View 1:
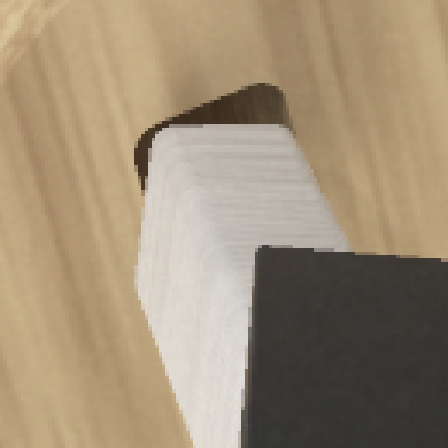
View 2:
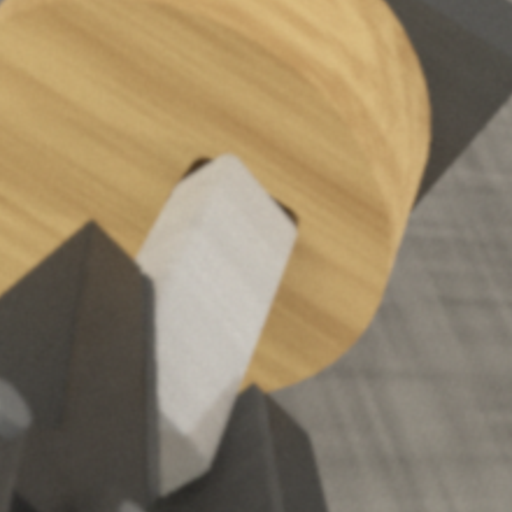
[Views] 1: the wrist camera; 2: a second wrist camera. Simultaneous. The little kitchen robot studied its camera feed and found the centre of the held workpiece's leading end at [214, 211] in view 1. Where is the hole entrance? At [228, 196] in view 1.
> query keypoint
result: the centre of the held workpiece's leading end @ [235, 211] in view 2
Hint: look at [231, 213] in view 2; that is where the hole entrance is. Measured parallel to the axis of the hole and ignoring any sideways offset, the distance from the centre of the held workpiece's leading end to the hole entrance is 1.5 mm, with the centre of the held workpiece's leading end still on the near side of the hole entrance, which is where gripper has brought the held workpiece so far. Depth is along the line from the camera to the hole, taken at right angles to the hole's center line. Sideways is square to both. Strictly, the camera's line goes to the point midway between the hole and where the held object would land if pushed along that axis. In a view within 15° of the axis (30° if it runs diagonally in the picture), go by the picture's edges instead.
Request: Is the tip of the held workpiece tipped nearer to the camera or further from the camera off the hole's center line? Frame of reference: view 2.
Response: further
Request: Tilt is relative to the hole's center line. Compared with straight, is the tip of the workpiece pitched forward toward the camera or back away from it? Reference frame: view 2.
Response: The tip is pitched back away from the camera.
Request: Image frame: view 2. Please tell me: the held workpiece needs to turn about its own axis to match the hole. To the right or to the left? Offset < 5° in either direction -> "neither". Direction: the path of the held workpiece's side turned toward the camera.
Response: left
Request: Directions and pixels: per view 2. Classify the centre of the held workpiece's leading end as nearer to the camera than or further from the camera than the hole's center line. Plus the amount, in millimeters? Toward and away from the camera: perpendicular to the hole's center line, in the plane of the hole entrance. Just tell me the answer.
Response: nearer, 1.9 mm
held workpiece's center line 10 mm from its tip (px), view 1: [241, 274]
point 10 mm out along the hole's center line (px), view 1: [275, 249]
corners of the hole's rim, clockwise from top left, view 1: [126, 135], [279, 73], [324, 253], [178, 316]
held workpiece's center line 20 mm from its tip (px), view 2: [202, 281]
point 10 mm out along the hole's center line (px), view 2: [211, 254]
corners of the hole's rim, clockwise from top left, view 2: [200, 150], [306, 217], [261, 273], [159, 208]
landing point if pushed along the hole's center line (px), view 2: [238, 205]
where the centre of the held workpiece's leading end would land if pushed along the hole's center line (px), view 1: [207, 203]
